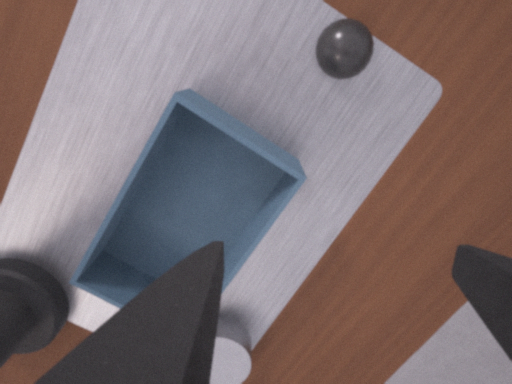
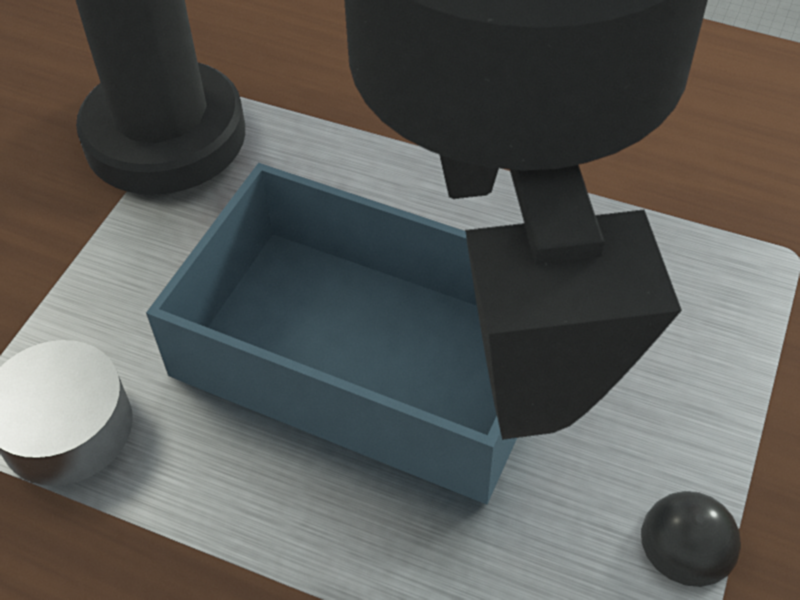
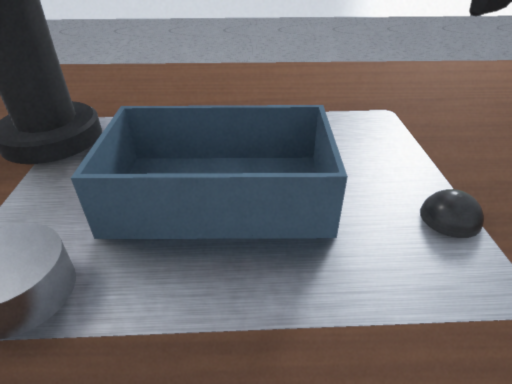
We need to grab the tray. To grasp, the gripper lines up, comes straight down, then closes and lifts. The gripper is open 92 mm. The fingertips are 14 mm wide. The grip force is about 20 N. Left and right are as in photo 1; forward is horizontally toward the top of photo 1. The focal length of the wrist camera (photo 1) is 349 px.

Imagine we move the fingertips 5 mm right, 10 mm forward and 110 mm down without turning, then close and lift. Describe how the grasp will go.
It's held firmly, and lifts cleanly.

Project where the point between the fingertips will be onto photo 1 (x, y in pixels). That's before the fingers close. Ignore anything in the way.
(312, 164)

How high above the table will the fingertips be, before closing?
34 mm

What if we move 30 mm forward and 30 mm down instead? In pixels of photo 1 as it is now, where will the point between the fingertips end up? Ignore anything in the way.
(329, 166)

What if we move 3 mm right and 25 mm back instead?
(341, 309)
